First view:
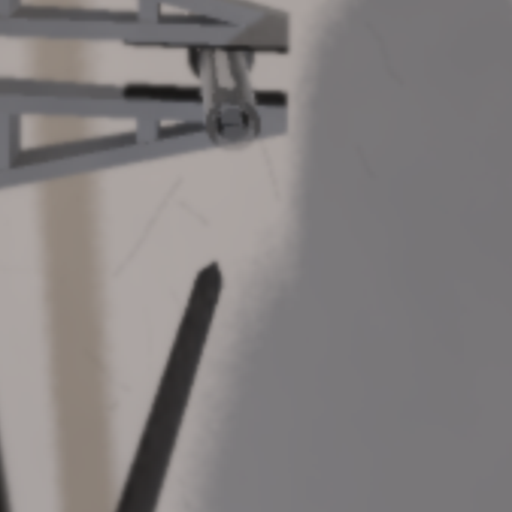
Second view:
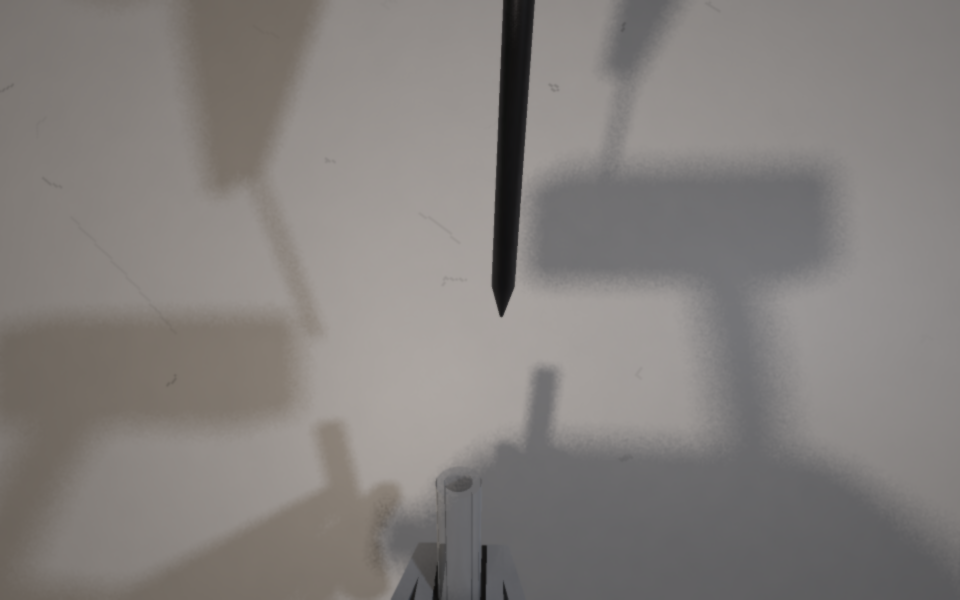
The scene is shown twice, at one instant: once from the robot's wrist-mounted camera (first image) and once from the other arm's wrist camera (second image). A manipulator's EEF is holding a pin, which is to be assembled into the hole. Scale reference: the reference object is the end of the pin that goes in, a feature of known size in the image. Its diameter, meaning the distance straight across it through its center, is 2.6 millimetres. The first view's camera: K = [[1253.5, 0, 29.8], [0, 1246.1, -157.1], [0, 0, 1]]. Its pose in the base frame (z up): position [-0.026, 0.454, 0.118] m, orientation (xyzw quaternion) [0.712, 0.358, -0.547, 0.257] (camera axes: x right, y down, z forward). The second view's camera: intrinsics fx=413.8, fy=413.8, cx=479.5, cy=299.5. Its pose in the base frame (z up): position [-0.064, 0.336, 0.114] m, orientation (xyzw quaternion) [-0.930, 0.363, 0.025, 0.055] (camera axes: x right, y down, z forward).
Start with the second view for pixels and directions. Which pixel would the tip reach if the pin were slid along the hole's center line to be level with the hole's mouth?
(497, 499)
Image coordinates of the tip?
(501, 316)
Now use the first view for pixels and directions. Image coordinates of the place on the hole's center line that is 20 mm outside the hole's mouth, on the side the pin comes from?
(244, 188)
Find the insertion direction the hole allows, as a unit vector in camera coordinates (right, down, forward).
[0.10, -0.11, 0.99]
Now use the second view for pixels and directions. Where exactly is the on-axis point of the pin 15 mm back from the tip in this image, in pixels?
(508, 184)
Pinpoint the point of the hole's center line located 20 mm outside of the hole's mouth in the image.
(457, 350)
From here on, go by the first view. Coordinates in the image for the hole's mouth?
(233, 124)
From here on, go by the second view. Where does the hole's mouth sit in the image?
(458, 481)
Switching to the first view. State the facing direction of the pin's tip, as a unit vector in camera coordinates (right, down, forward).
[0.28, -0.13, 0.95]
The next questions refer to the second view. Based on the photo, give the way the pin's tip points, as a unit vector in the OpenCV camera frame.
[-0.03, 0.89, 0.46]
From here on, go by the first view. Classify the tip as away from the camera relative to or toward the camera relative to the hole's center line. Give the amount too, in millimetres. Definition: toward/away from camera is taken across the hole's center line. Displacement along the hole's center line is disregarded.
4.9 mm away
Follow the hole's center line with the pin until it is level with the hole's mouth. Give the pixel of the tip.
(205, 167)
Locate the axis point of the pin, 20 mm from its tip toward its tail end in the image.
(181, 369)
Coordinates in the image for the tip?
(215, 262)
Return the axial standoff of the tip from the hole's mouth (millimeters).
25.7
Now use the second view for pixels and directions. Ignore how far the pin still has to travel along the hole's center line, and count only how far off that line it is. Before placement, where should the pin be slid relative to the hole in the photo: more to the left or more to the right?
It should be slid more to the left.
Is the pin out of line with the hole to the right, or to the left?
right
